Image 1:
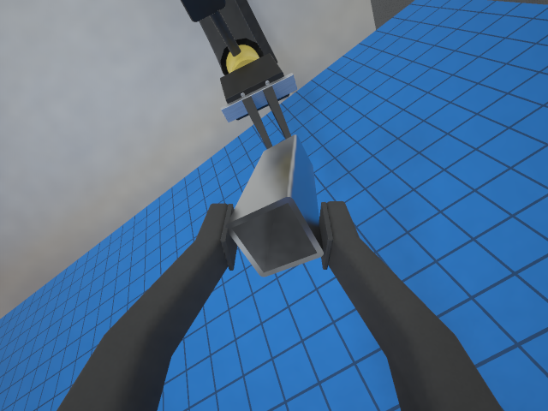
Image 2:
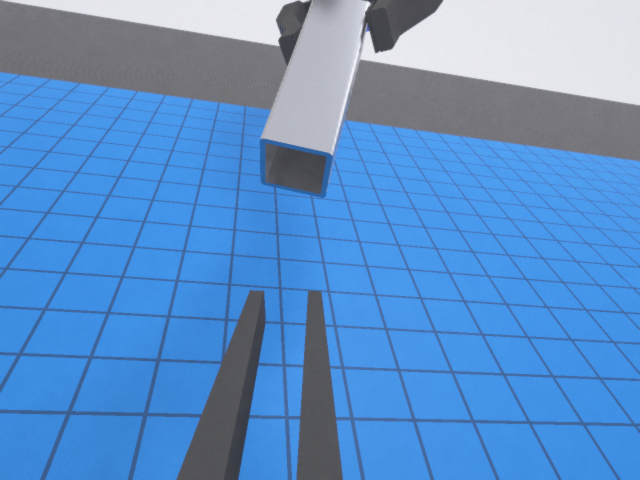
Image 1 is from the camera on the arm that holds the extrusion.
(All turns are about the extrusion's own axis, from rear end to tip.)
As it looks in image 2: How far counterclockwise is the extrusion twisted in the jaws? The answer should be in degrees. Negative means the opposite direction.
-27

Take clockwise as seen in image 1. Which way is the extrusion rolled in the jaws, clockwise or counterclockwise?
counterclockwise
